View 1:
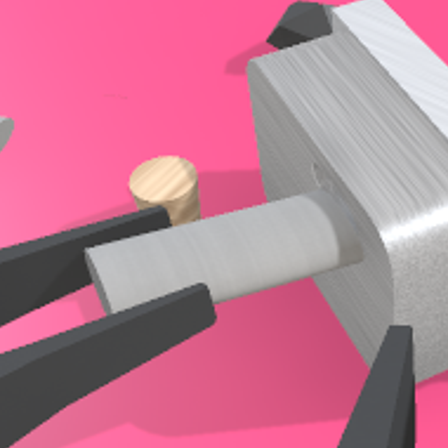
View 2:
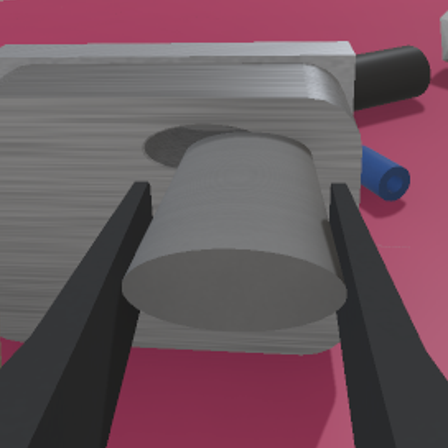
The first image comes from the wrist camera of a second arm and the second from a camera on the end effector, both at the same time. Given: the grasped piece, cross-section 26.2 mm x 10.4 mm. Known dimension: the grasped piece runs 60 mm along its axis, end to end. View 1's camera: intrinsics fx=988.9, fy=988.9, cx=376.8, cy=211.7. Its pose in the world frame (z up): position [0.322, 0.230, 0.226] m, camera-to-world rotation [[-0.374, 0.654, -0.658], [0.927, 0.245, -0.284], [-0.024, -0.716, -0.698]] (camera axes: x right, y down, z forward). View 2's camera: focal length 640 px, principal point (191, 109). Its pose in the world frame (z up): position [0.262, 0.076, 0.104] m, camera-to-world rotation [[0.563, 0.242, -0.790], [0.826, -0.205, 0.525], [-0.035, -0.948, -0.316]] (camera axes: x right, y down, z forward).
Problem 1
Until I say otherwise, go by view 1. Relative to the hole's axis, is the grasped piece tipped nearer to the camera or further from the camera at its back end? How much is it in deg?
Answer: Nearer, 5°
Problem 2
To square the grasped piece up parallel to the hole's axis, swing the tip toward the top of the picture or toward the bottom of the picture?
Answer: Up
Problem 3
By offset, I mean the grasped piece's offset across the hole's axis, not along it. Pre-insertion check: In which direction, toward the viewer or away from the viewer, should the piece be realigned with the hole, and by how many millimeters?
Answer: Away from the viewer, 5.9 mm
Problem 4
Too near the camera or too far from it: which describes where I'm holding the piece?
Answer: Too near the camera.
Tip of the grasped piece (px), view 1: (340, 224)
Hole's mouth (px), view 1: (333, 198)
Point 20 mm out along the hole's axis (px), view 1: (260, 225)
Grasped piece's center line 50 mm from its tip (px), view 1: (141, 278)
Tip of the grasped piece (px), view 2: (247, 156)
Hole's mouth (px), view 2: (205, 149)
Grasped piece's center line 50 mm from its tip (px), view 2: (235, 256)
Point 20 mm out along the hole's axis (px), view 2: (195, 191)
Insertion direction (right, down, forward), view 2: [0.11, -0.32, 0.94]
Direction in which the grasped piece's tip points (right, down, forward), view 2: [0.12, -0.19, 0.97]
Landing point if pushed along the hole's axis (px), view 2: (248, 151)
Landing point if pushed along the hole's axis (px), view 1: (349, 221)
